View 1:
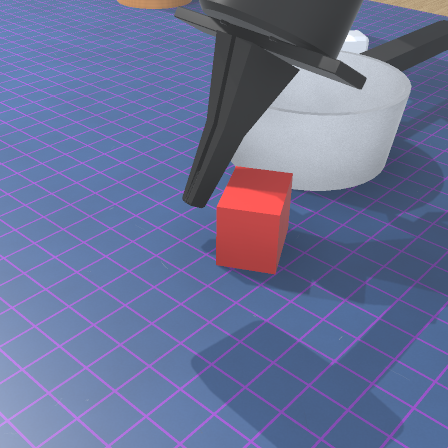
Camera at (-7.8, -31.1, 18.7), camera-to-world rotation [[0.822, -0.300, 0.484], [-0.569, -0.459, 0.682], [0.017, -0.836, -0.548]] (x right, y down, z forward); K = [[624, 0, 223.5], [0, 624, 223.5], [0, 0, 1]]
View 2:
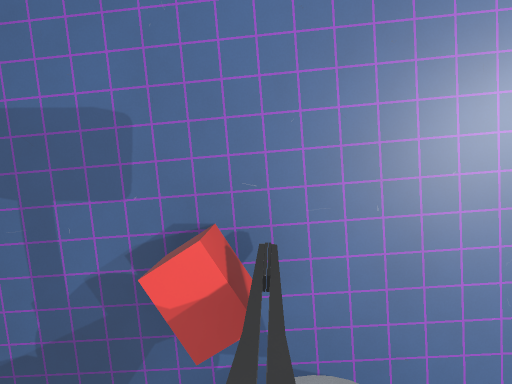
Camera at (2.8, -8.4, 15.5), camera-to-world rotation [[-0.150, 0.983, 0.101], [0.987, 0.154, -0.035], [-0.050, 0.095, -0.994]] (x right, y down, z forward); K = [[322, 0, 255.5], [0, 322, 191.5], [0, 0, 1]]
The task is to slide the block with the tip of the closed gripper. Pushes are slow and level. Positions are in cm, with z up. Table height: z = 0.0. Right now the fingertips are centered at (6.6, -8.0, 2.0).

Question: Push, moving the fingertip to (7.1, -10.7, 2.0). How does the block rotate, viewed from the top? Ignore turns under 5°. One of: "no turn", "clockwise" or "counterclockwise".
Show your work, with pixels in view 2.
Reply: The push goes from (267, 250) to (203, 251).
In view 2, it goes mostly left.
The center of mass is at (206, 287).
The push's line passes above the center of mass.
Pushing left, above the center of mass, turns it counterclockwise.
Answer: counterclockwise
